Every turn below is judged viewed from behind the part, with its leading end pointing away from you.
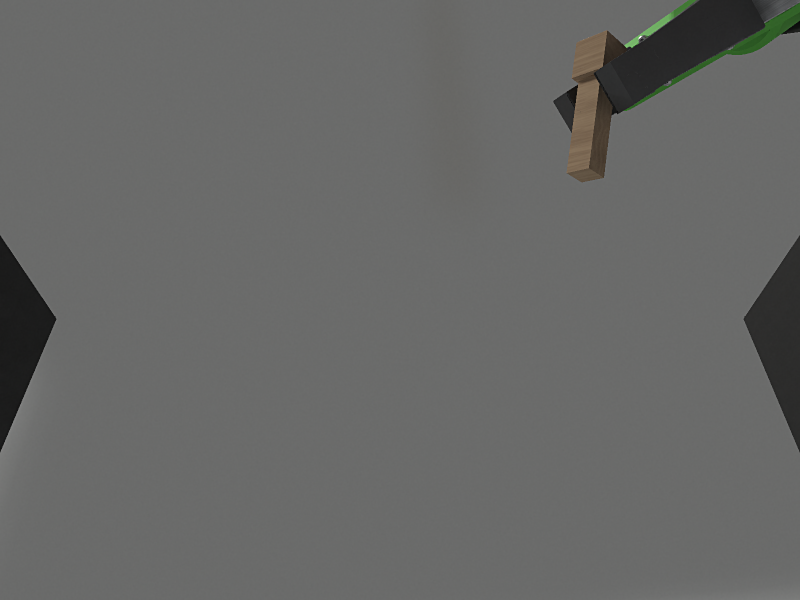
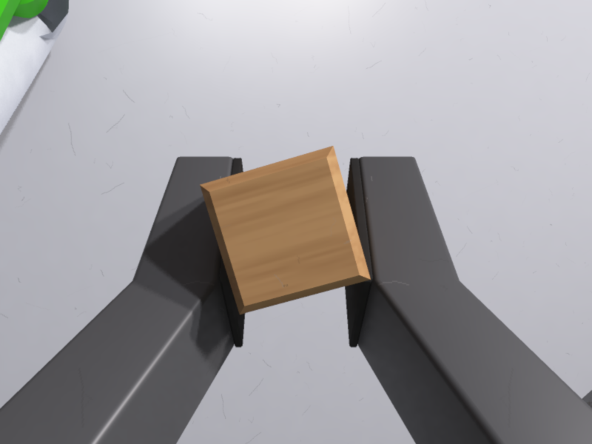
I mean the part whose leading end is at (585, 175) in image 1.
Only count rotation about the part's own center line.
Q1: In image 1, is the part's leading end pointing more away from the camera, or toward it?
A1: Toward

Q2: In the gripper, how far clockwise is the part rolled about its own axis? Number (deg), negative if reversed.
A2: -16

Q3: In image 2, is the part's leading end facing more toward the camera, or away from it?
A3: Away
